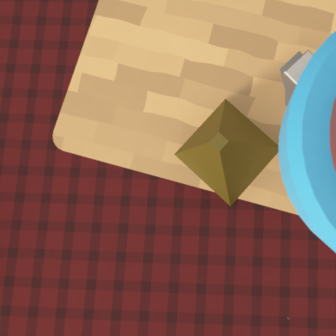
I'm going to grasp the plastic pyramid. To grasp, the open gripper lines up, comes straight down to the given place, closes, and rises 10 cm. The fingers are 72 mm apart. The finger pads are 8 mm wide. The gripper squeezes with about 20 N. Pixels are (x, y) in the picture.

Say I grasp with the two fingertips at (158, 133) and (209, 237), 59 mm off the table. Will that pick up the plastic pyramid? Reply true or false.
false
